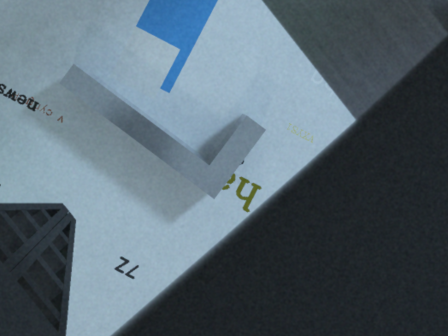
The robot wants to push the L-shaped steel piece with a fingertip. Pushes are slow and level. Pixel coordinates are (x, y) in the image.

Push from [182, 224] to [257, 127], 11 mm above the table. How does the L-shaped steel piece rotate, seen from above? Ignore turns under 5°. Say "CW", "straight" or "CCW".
CCW
